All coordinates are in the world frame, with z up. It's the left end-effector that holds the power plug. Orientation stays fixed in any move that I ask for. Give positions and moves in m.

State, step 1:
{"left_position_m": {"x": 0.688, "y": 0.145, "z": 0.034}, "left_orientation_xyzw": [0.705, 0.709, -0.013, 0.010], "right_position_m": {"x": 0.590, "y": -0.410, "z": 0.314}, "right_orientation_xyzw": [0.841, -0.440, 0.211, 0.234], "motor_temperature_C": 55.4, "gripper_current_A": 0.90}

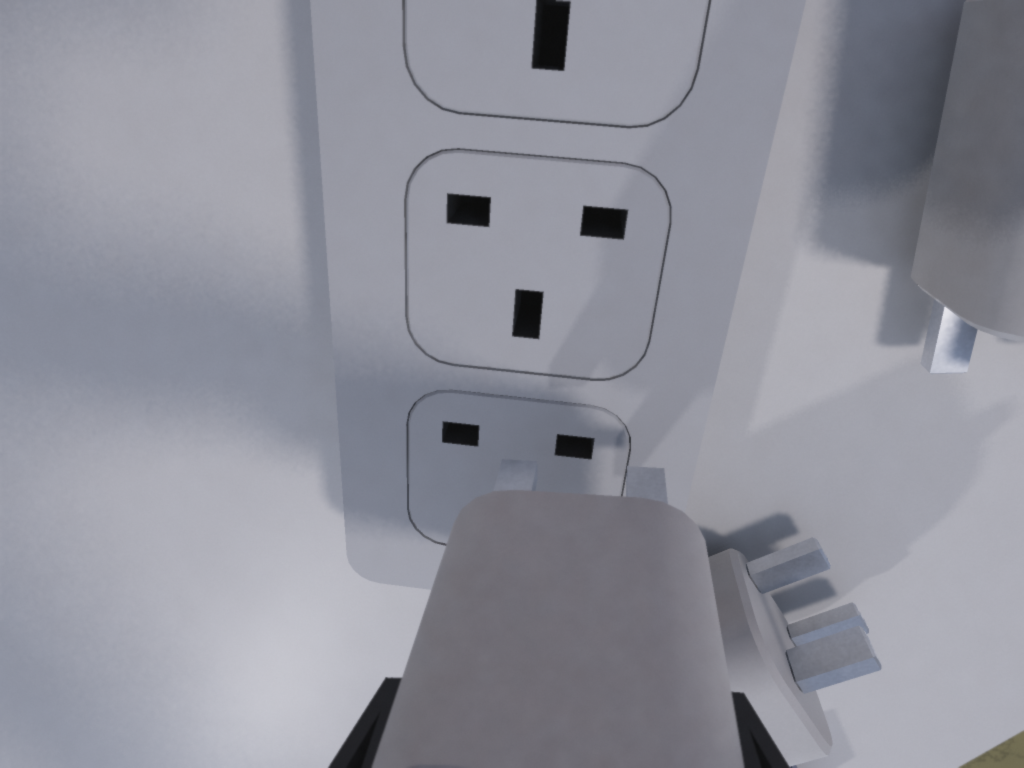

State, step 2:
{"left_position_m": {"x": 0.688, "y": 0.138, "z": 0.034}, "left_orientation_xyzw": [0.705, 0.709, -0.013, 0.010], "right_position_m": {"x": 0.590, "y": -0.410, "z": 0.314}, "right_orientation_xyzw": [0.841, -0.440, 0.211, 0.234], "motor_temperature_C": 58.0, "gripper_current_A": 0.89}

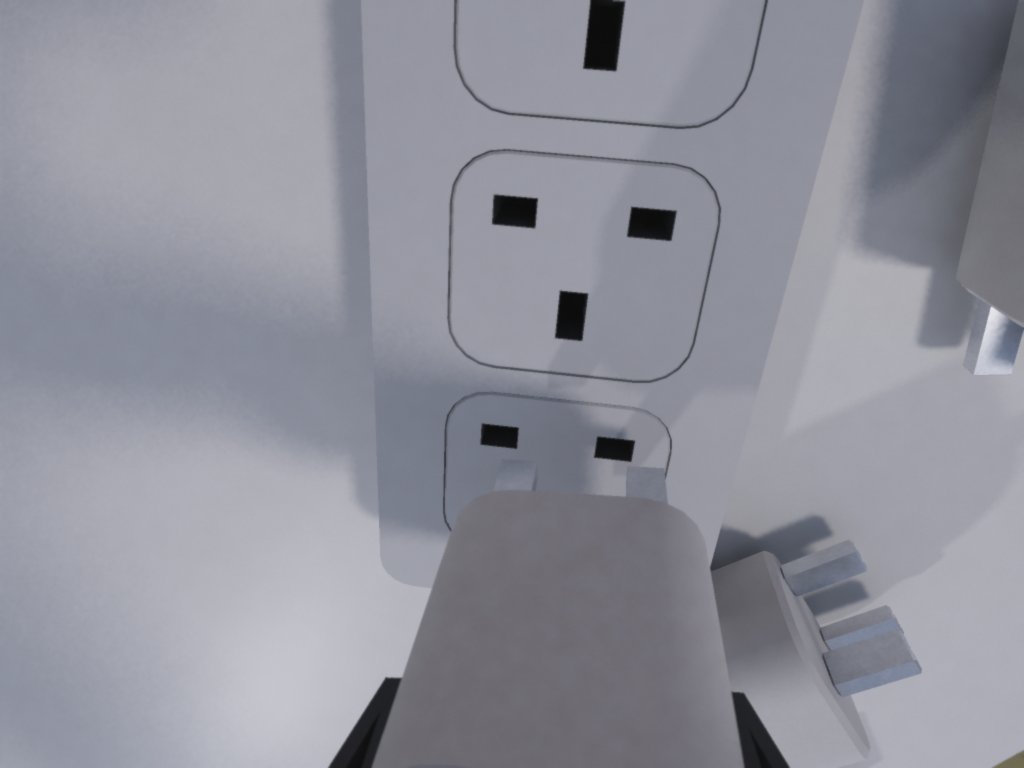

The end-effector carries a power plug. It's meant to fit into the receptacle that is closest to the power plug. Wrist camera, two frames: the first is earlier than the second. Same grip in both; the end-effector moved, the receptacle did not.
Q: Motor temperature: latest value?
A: 58.0 C
